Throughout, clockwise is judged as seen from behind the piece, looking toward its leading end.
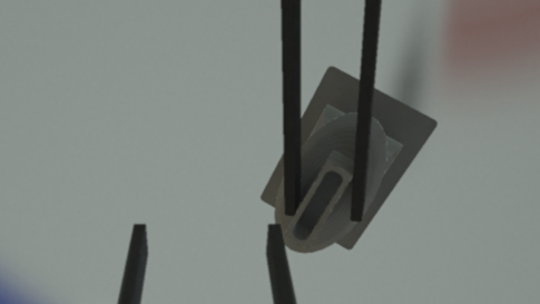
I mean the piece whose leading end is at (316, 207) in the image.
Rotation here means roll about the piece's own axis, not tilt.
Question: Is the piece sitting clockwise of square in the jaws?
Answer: No
